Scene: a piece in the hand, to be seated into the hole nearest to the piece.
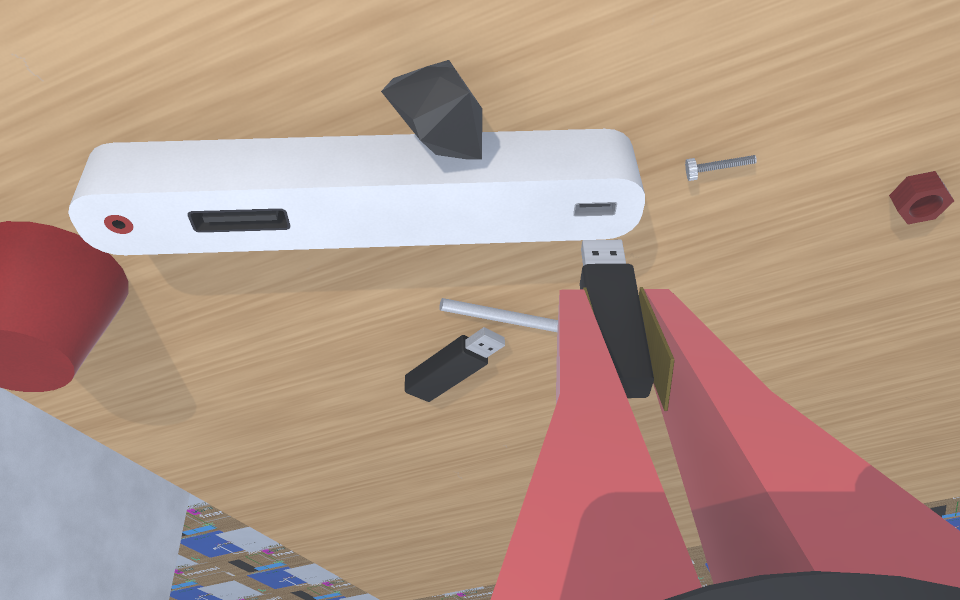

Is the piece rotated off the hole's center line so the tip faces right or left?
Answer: Right
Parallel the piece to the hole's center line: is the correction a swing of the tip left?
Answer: Yes
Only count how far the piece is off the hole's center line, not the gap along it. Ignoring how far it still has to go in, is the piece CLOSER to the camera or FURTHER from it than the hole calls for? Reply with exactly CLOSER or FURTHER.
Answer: FURTHER
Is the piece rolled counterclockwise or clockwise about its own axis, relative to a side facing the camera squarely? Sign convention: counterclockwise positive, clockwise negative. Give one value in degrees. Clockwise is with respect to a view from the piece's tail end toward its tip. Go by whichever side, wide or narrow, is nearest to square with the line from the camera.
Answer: -13
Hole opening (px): (595, 209)
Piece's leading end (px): (601, 244)
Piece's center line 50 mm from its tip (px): (622, 383)
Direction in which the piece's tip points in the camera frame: [-0.01, -0.78, 0.63]
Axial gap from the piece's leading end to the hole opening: 12.7 mm
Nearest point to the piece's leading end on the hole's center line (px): (601, 239)
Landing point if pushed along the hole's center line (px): (595, 214)
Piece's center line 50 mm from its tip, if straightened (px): (628, 384)
